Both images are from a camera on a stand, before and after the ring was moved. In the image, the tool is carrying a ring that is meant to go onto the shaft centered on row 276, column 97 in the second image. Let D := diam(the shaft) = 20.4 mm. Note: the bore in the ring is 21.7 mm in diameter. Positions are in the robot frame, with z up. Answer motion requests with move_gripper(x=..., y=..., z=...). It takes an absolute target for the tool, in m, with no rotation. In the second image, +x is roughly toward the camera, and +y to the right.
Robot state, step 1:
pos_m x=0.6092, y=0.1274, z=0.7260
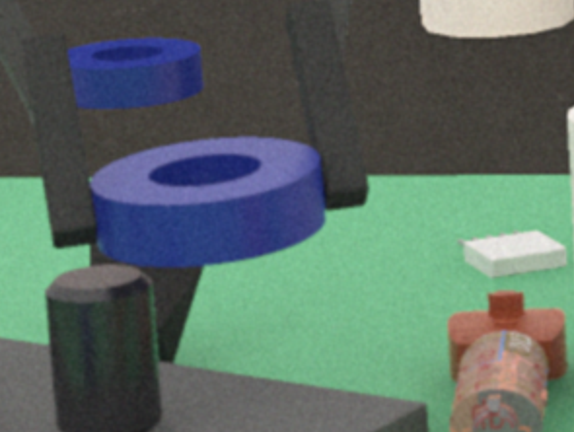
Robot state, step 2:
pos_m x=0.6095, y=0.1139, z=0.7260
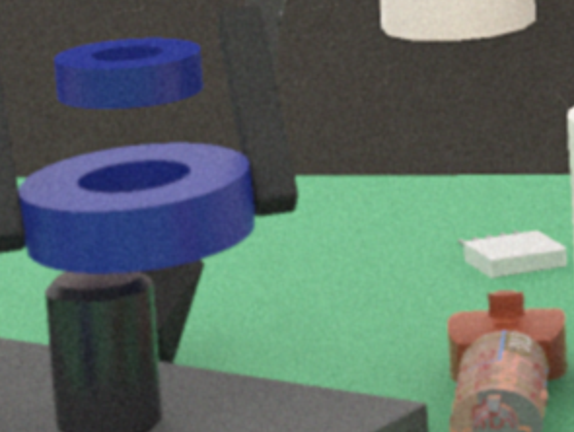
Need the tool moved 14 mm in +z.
move_gripper(x=0.6095, y=0.1139, z=0.7400)
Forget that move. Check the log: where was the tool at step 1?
x=0.6092, y=0.1274, z=0.7260
